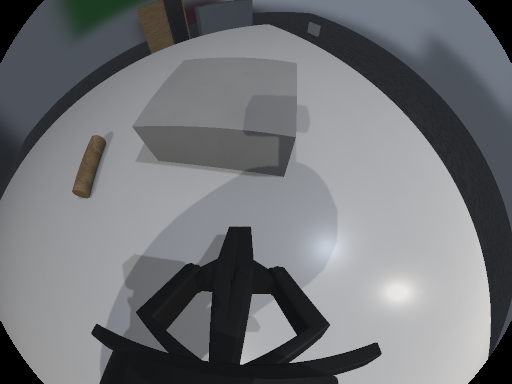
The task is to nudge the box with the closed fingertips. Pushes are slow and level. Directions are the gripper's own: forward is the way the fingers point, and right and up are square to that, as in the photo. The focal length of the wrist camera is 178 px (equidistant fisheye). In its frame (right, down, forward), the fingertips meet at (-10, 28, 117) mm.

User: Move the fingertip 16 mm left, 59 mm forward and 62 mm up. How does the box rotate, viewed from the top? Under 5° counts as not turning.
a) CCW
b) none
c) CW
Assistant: b

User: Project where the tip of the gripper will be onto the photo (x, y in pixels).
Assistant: (226, 134)

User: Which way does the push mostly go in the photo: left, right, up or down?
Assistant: up

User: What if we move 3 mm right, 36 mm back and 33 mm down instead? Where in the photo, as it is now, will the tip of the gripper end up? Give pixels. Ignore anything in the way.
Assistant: (244, 307)

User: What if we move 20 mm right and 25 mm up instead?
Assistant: (271, 199)

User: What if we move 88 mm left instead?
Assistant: (132, 226)
